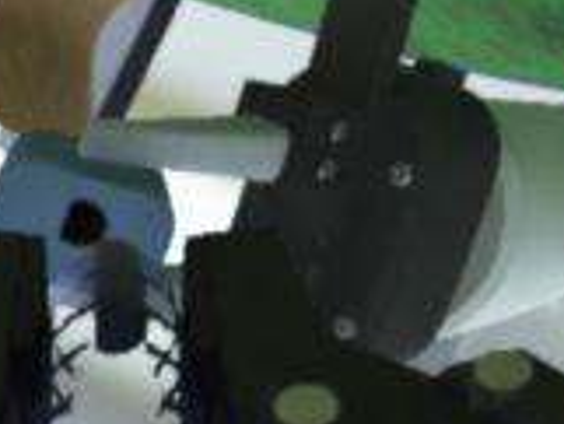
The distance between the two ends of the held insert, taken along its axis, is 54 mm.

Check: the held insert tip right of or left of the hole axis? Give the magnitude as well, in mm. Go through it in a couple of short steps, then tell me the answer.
Leading end at (112, 261), hole at (80, 223)
Gap along the axis ≈ 24.8 mm
Pushed straight in, it lands at (111, 207)
Its miss has a component of 30.0 px right
Scale that way ≈ 6.64 px/mm
Offset = 30.0 / 6.64 = 4.5 mm
Answer: 4.5 mm right
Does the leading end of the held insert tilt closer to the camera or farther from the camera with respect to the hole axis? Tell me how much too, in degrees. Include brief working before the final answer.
Leading end at (112, 261)
30 mm back along its center line: (115, 371)
If it were straight, that would be at (113, 362)
The difference has a component of 8.8 px farther from the camera
At about 8.46 px/mm, that's 8.8 / 8.46 = 1.0 mm
Its back end leans asin(1.0 / 30) = 2° that way, so its leading end points closer to the camera
Answer: 2° closer
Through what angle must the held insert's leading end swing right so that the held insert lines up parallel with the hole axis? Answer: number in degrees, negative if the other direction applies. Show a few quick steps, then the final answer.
Leading end at (112, 261)
30 mm back along its center line: (115, 371)
If it were straight, that would be at (113, 362)
The difference has a component of 2.6 px right
At about 10.92 px/mm, that's 2.6 / 10.92 = 0.2 mm
Its back end leans asin(0.2 / 30) = 0° that way
Answer: 0
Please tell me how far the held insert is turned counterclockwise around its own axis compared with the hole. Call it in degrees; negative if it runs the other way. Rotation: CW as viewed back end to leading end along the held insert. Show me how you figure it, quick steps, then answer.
Across its leading end, its midline runs from (89, 261) to (134, 260)
Matched to the hole, that would run from (90, 255) to (133, 266)
So it's rolled about 18° counterclockwise
Answer: +18
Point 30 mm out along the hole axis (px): (72, 294)
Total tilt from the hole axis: 2°
